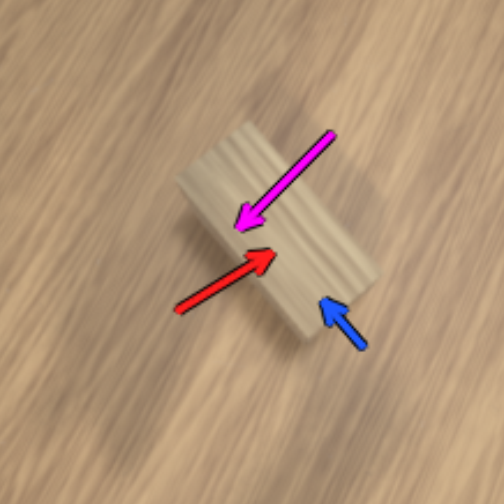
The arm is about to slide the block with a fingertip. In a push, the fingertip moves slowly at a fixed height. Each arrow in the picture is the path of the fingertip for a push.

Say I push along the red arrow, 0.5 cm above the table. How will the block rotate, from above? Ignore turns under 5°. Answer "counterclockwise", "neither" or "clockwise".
neither
